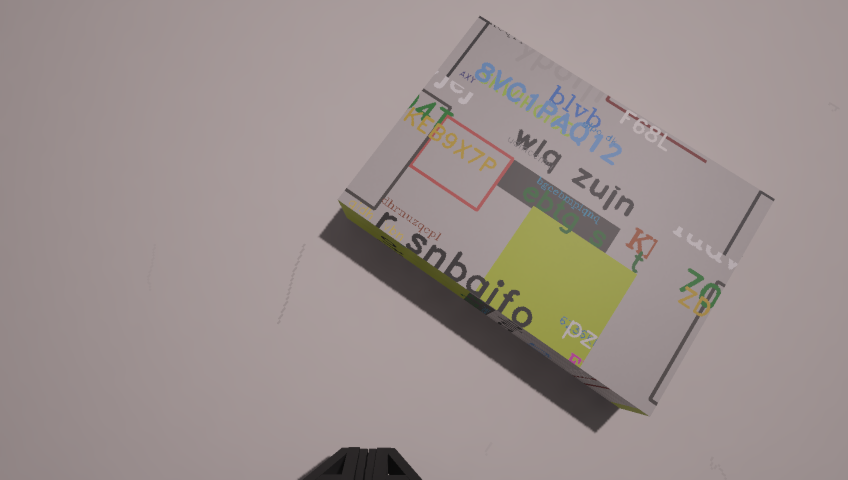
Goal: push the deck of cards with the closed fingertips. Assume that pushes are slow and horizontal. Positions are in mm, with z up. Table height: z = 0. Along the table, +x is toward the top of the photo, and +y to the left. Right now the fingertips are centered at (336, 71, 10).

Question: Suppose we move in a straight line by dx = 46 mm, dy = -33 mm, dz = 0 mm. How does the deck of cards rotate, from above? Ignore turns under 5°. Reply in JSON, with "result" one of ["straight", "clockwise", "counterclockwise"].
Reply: {"result": "straight"}

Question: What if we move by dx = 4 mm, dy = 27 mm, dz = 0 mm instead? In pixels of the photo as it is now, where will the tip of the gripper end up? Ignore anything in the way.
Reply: (252, 438)
